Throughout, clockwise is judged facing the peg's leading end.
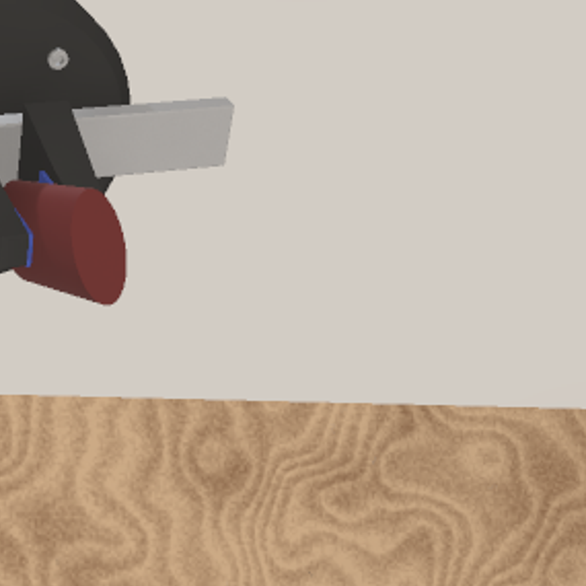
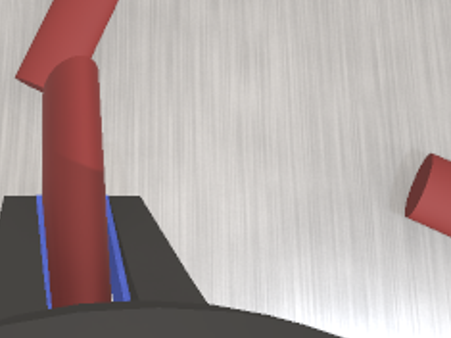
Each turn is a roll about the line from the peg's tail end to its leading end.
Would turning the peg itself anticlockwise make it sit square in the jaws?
no

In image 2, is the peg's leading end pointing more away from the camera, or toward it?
away

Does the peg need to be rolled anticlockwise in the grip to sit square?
no
